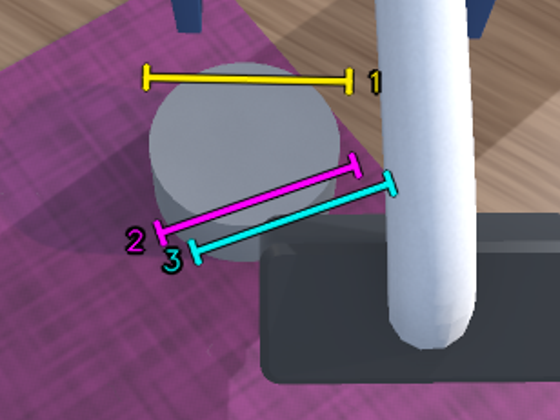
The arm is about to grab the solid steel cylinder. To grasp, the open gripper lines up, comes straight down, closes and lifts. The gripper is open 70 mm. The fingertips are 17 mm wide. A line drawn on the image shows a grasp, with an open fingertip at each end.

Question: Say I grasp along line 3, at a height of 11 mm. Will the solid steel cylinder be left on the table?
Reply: Yes.
